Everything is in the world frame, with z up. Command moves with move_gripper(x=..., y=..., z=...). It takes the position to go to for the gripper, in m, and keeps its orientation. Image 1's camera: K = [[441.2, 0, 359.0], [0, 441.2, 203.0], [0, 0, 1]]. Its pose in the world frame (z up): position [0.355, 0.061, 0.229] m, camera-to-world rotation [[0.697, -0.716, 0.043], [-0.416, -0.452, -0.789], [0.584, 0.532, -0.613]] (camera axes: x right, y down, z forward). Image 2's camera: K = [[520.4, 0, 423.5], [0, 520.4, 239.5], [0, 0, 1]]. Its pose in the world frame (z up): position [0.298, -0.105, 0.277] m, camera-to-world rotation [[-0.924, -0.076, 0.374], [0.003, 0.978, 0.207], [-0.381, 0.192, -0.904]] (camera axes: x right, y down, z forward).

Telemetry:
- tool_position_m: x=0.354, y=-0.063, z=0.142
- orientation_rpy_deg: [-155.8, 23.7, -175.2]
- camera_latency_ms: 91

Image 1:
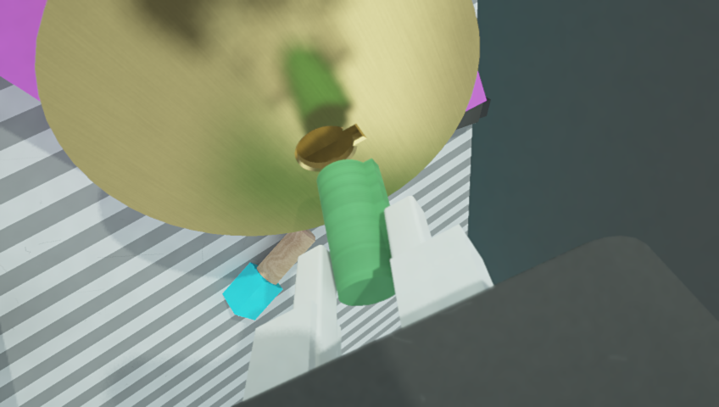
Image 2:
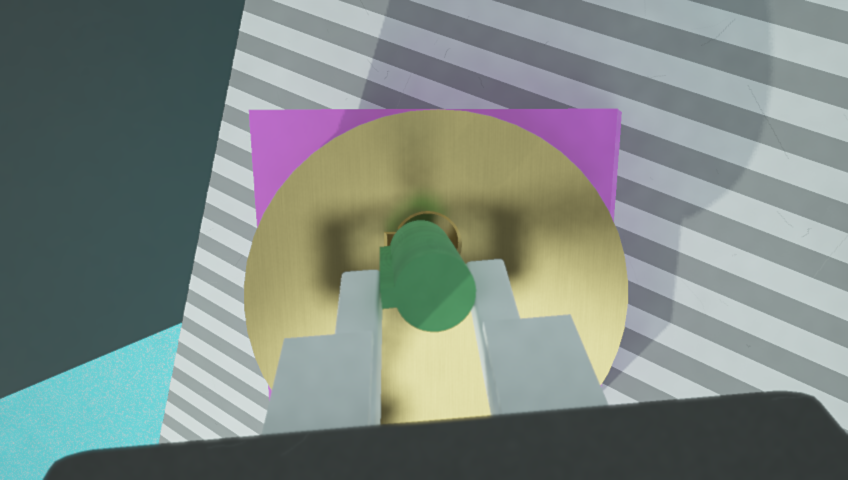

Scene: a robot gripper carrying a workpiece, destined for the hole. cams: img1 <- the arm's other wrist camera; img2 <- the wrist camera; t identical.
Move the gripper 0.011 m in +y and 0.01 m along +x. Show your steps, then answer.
Now at x=0.354, y=-0.063, z=0.142
Move by x=0.010, y=0.011, z=0.000
x: 0.354 + 0.010 = 0.364
y: -0.063 + 0.011 = -0.052
z: 0.142 + 0.000 = 0.142
So: move_gripper(x=0.364, y=-0.052, z=0.142)

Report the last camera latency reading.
91 ms
